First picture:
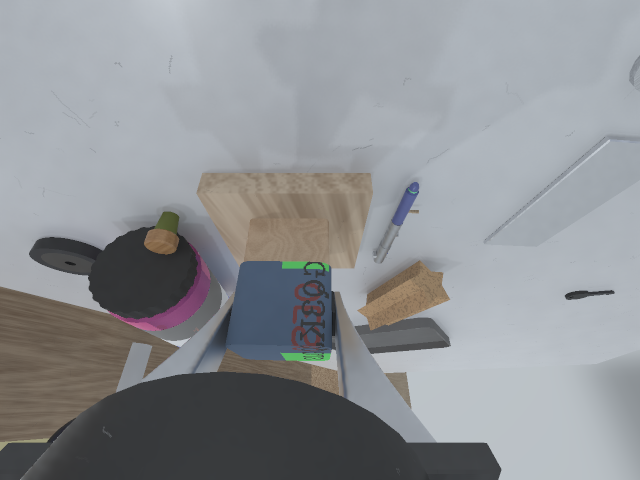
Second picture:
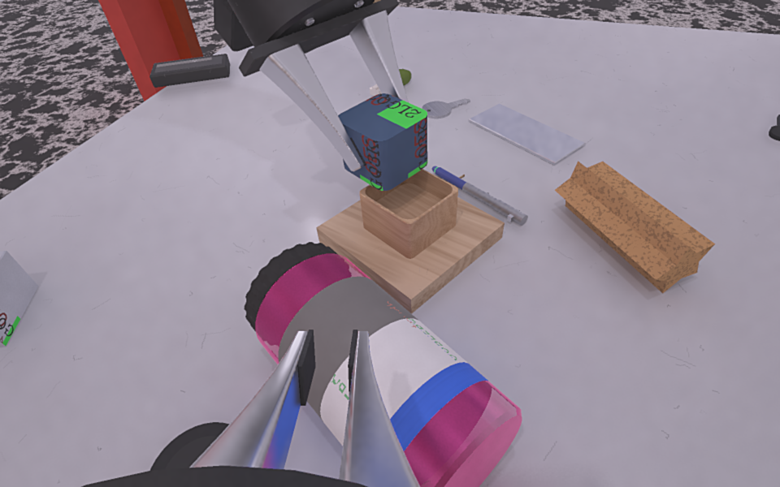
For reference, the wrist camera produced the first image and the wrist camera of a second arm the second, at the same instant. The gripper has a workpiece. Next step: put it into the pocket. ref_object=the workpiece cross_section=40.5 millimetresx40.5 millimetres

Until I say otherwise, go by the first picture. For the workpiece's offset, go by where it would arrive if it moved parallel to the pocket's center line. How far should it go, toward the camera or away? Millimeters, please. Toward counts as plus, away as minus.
-22 mm

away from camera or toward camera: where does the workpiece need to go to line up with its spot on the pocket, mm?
away from camera, 22 mm

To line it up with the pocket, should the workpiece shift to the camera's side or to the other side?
the other side
